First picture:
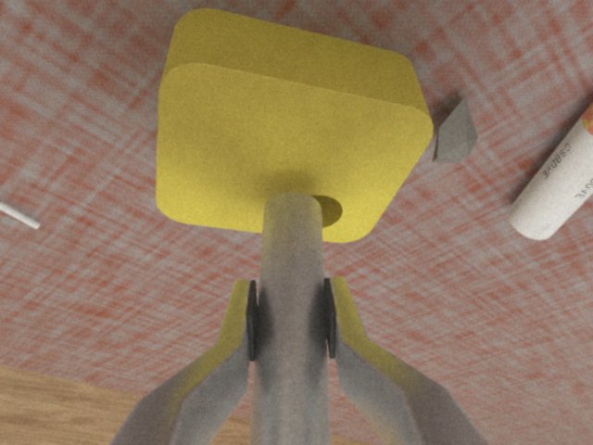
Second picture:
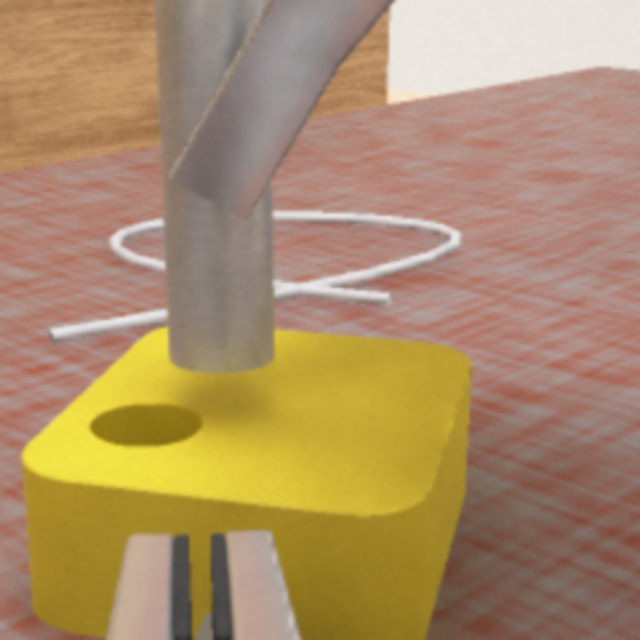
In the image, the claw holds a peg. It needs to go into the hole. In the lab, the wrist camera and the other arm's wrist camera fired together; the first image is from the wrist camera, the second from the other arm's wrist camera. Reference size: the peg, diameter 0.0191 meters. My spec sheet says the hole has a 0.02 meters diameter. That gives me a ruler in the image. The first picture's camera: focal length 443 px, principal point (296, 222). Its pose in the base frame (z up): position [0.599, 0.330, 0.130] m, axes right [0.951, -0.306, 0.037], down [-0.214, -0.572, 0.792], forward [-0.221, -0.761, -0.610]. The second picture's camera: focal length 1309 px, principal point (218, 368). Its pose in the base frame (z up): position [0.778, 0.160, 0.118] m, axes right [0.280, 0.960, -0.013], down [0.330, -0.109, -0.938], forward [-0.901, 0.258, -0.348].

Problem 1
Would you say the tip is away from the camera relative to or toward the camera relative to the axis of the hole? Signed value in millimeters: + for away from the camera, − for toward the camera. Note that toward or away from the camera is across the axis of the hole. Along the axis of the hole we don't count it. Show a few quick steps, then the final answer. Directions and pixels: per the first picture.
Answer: The first picture: tip at (292, 210), hole at (315, 212)
The second picture: tip at (221, 356), hole at (146, 424)
Let g be the gap along the axis, d the offset away from the first picture's camera, and s the offset to the right in the first picture
s ≈ -7.9 mm
In the first picture it looks -1.2 mm out along the axis: 0.78 g + 0.62 d + 0.02 s = -1.2
In the second picture it looks 13.9 mm across the axis (right is positive): -1.0 d - 0.04 s = 13.9
Solving: g = 9.5 mm, d = -13.6 mm
So: -13.6
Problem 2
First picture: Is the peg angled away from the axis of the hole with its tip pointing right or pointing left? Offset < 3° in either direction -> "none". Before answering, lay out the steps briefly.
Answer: Tip at (292, 210)
50 mm back along its center line: (291, 361)
If it were straight, that would be at (298, 360)
The difference has a component of 7.7 px left
At about 3.83 px/mm, that's 7.7 / 3.83 = 2.0 mm
Its back end leans asin(2.0 / 50) = 2° that way, so its tip points right
So: none
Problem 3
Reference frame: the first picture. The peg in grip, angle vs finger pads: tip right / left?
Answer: Right
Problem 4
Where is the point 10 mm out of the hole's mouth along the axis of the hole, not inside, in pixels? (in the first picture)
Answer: (317, 234)
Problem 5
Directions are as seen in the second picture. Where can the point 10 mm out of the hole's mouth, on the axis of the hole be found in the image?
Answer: (144, 371)
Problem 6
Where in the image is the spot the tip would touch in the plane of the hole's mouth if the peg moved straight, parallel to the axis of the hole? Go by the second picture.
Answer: (222, 405)
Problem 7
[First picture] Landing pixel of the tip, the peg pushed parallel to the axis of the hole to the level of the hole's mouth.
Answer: (291, 189)
